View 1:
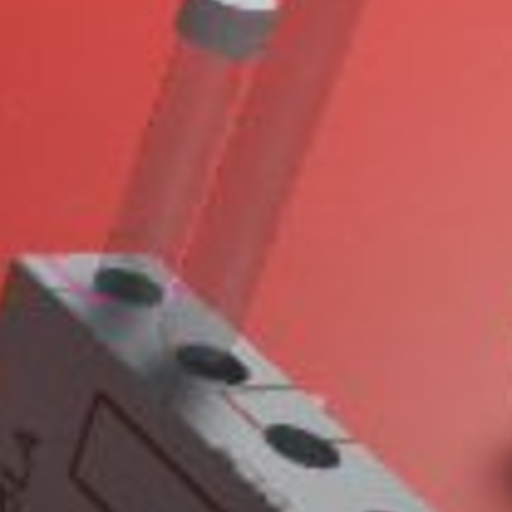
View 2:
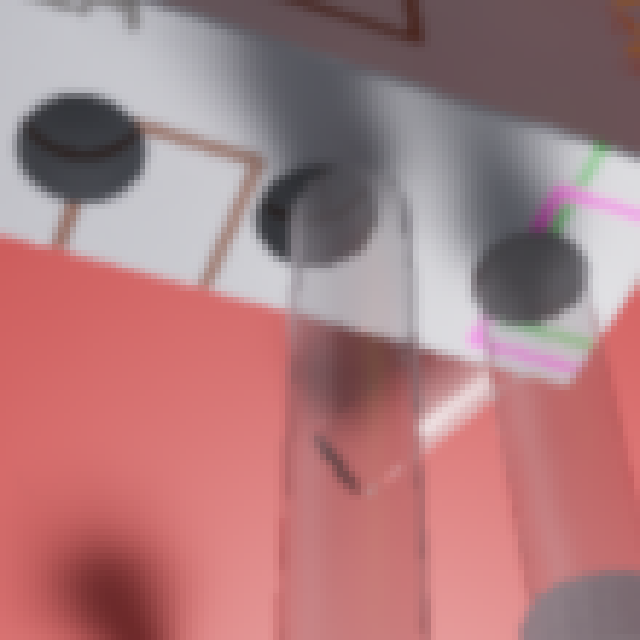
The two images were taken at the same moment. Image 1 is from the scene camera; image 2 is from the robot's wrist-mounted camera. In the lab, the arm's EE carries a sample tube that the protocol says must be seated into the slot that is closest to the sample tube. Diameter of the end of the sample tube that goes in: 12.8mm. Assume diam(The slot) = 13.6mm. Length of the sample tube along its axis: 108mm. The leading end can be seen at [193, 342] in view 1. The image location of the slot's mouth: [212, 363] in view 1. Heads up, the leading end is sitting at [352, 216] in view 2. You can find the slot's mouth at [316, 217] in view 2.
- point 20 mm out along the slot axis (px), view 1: [248, 264]
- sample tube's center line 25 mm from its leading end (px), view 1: [236, 229]
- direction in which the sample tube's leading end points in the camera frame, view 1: [-0.21, 0.84, 0.50]
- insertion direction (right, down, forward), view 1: [-0.25, 0.90, 0.35]
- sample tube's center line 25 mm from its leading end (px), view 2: [352, 350]
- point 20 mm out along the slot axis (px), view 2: [329, 345]
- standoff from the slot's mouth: 2.6 mm
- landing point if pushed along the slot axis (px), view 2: [350, 200]
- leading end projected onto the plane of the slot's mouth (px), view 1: [189, 355]
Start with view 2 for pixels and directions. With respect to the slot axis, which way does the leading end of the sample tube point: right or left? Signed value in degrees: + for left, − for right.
-4
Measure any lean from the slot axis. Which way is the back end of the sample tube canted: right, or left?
It's canted left.
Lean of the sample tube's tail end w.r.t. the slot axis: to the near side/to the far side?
near side
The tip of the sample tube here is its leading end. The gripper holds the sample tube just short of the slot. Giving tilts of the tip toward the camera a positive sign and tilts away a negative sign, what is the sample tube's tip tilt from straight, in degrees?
-9°
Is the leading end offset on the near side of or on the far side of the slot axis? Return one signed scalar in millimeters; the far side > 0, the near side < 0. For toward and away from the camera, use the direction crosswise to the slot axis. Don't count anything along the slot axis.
-1.7
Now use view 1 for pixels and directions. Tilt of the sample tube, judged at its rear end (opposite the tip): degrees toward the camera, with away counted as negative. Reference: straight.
10°
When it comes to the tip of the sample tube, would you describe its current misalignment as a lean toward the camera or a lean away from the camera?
Away
